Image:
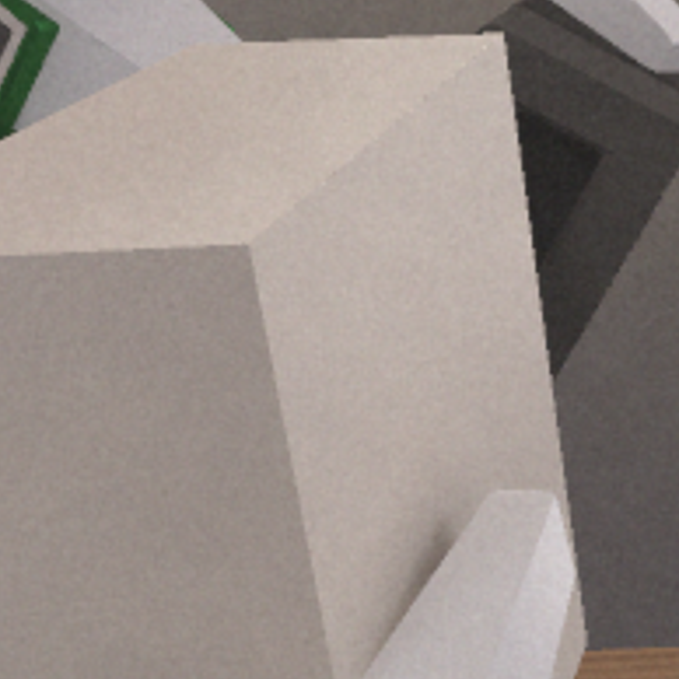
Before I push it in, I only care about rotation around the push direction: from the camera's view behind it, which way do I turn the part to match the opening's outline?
Clockwise
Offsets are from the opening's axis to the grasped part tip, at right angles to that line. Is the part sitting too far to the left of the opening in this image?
Yes
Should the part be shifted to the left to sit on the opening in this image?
No
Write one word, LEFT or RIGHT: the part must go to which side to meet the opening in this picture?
RIGHT
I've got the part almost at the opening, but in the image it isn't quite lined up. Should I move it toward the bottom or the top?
top
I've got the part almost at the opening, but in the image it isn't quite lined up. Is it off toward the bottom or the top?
bottom
